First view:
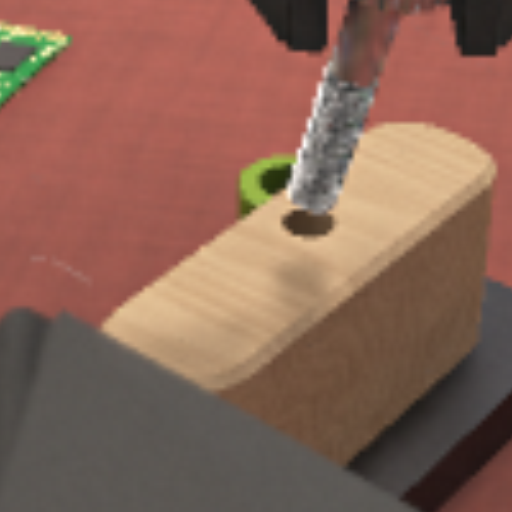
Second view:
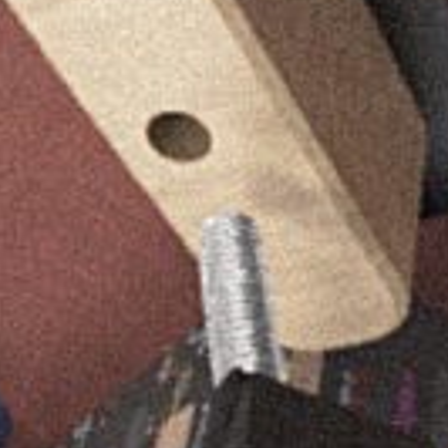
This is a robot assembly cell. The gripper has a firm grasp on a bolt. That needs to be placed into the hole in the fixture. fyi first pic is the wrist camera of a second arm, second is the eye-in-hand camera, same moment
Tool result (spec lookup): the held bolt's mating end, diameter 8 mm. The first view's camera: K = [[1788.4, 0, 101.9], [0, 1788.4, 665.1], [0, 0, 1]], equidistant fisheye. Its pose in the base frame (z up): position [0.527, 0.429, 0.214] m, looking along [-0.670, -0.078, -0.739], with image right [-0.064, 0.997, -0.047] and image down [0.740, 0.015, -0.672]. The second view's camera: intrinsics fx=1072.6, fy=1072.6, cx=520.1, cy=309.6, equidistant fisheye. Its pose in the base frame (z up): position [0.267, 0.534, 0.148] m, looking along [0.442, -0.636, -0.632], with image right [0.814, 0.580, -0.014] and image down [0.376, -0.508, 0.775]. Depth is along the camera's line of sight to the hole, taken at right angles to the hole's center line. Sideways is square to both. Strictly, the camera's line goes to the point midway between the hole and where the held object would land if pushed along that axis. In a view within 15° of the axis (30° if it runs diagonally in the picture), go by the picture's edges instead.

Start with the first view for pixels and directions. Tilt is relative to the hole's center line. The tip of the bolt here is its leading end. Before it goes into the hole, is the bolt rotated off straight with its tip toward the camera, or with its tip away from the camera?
It's rotated with its tip away from the camera.
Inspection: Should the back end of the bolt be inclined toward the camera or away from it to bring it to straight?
The back end should be inclined 12.2° away from the camera.
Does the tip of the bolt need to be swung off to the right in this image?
Yes.
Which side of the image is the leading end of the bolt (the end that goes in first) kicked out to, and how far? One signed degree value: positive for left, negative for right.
12.1°
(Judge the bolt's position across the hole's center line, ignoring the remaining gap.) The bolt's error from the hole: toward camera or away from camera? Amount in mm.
Toward camera, 9.6 mm.
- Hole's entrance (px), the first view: (308, 222)
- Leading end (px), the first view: (312, 195)
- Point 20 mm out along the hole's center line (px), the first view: (311, 117)
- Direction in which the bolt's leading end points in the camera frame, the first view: [-0.14, 0.48, 0.87]
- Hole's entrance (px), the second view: (178, 137)
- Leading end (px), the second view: (229, 234)
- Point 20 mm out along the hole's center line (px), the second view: (139, 256)
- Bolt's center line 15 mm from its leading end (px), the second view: (241, 325)
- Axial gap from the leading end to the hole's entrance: 11.5 mm
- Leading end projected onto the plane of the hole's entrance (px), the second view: (246, 168)
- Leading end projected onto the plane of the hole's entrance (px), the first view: (310, 255)
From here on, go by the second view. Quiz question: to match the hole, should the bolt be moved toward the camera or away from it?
Toward it
